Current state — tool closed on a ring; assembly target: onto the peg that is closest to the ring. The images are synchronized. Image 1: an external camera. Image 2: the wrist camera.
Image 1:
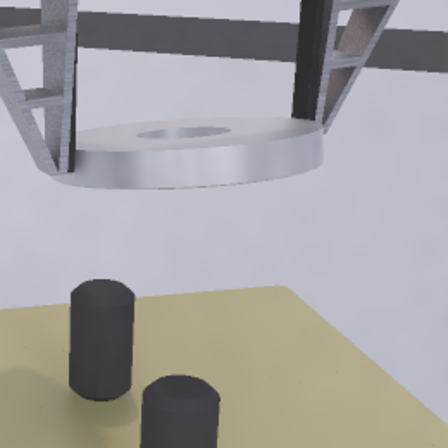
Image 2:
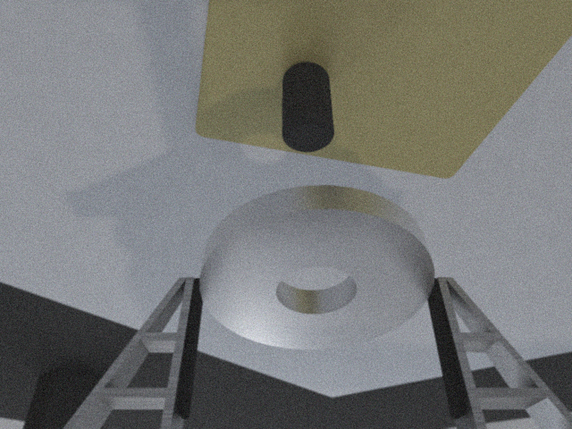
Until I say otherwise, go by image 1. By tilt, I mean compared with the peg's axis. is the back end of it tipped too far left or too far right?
left

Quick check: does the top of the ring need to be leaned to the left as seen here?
No.

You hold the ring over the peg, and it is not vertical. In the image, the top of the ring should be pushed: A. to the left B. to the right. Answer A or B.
B

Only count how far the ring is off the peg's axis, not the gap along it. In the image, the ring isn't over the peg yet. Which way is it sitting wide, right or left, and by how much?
Left, 1.8 mm

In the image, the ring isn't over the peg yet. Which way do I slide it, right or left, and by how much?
Right, 1.8 mm

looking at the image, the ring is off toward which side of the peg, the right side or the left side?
the left side

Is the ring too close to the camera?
No.

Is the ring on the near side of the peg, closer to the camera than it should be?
No

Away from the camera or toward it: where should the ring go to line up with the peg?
Toward it

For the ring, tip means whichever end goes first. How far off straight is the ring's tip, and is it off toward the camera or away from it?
8°, toward the camera

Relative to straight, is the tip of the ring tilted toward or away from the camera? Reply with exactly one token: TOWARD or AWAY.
TOWARD
